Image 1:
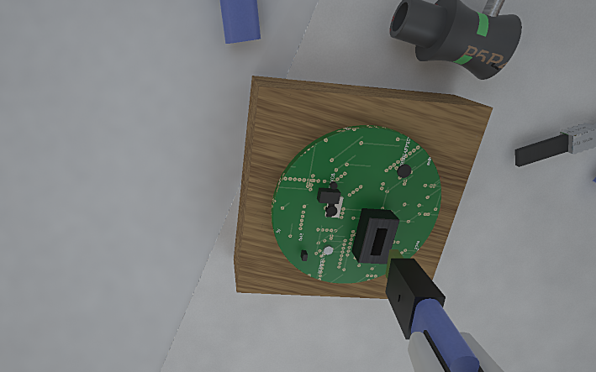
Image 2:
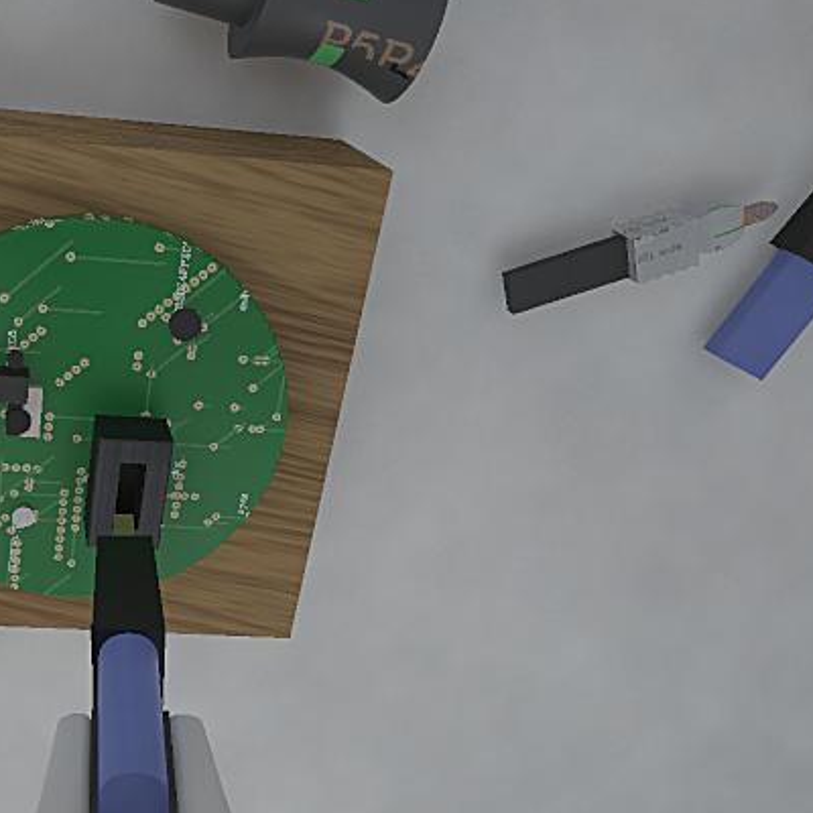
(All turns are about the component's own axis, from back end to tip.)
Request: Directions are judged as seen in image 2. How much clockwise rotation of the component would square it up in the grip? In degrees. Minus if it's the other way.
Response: 0.0
